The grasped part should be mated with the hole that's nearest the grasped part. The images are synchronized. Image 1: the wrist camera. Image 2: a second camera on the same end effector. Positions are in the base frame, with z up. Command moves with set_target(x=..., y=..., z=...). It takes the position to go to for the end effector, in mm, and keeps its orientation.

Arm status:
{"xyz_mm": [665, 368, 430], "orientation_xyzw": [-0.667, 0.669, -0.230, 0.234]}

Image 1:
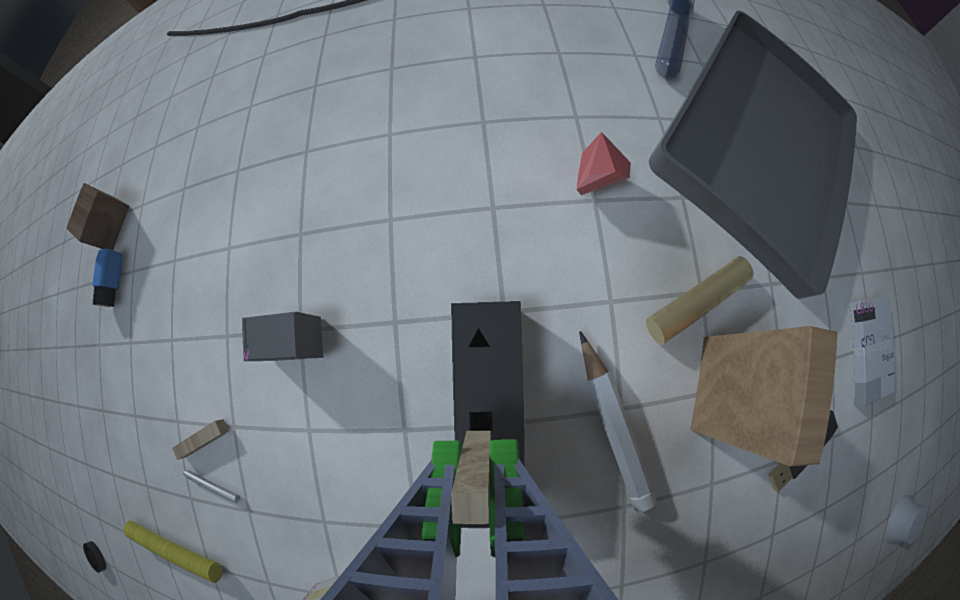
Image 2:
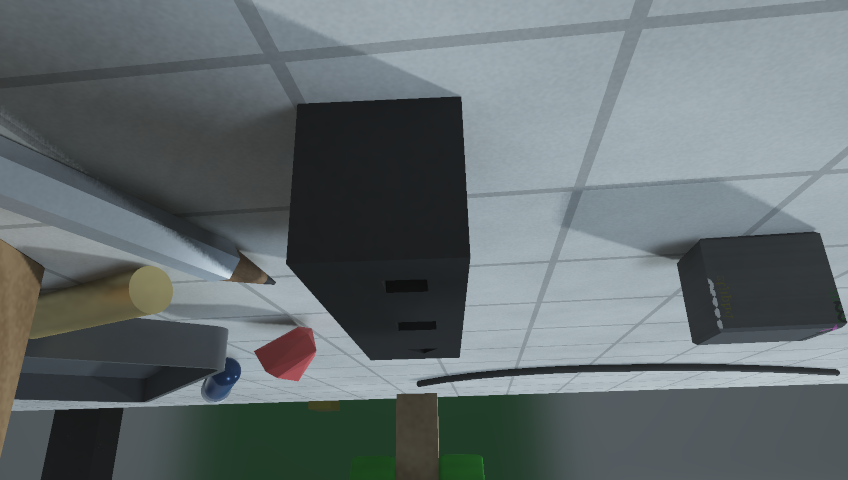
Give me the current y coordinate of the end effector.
368
